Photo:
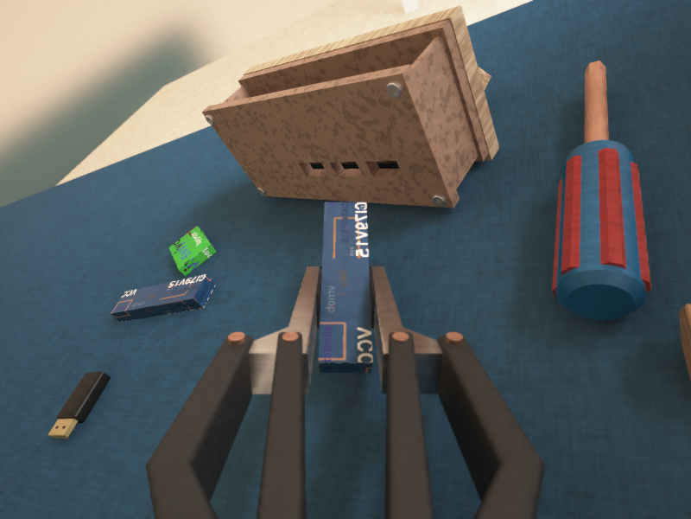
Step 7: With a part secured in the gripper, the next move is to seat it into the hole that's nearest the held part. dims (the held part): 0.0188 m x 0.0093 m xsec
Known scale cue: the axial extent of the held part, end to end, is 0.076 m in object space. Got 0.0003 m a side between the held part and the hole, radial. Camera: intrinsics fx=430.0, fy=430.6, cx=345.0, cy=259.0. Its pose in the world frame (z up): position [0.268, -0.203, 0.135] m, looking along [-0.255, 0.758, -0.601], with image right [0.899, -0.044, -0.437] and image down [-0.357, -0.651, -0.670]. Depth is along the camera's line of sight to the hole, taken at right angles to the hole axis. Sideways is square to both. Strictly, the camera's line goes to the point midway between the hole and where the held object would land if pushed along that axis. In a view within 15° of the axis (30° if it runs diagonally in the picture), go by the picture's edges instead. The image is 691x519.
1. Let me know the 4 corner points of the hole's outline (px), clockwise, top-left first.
[365, 161], [396, 160], [403, 177], [373, 176]

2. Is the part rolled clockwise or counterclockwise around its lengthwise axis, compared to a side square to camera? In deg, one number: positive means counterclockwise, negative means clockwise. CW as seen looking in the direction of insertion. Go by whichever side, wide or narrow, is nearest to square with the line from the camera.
0

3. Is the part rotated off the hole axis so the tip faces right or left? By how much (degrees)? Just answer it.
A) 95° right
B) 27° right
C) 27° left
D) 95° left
C

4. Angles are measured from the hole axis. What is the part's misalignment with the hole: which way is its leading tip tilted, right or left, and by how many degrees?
Left, 27 degrees

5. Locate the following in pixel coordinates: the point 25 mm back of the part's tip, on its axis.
[345, 252]

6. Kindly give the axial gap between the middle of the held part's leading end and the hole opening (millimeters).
33.1

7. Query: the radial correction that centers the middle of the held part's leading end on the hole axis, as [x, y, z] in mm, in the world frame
[-0.2, 0.1, -3.7]

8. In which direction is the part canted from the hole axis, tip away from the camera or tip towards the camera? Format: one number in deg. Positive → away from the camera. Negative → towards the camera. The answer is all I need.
19

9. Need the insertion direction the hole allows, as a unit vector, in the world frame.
[0.63, 0.77, 0.00]

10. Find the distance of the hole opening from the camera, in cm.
21.9 cm

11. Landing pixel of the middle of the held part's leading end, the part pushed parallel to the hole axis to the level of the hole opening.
[381, 163]

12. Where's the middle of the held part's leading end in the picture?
[345, 209]

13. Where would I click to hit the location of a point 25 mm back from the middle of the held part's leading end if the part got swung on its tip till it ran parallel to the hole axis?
[314, 248]

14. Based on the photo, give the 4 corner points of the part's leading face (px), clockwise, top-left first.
[324, 202], [366, 202], [365, 215], [325, 215]

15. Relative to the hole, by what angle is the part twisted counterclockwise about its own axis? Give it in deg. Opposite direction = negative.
-29

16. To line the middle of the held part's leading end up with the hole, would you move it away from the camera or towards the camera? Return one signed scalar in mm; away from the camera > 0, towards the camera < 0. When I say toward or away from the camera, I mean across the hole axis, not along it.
2.4

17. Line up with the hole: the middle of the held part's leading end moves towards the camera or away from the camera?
Away

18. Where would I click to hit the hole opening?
[384, 169]
